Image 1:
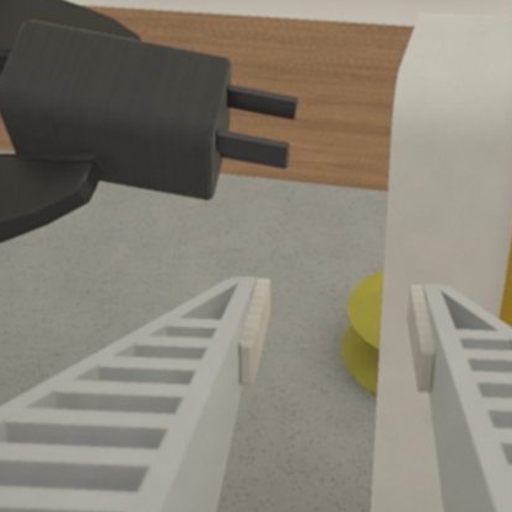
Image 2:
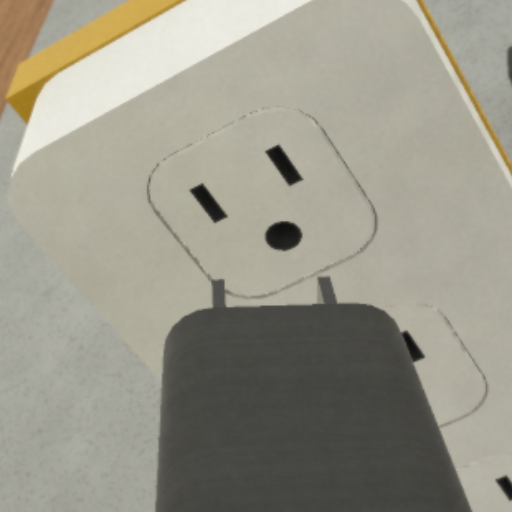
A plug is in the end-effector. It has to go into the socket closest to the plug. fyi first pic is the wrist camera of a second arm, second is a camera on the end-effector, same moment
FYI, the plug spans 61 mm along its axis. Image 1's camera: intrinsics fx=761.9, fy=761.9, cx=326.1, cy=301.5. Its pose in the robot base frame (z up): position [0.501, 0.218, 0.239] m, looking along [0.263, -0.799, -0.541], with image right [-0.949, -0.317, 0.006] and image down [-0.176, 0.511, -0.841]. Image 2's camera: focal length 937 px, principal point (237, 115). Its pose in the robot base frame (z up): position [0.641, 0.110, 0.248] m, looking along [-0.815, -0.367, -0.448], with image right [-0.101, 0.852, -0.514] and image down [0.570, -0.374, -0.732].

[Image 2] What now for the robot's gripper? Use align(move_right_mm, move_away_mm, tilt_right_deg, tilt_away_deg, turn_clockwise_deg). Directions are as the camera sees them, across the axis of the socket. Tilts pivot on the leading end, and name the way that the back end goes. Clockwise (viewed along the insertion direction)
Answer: align(0.3, -0.1, -2, 12, -31)
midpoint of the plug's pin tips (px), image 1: (290, 145)
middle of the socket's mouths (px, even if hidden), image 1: (403, 154)
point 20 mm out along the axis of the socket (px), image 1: (316, 147)
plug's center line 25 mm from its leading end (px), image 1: (183, 125)
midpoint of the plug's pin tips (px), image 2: (270, 336)
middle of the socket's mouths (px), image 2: (263, 209)
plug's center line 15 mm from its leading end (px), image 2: (281, 411)
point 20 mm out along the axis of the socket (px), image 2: (270, 302)
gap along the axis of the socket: 26 mm
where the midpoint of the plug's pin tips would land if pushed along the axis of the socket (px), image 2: (261, 209)
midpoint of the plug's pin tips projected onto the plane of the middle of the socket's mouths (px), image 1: (403, 153)

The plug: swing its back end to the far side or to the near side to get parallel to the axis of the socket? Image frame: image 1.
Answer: far side
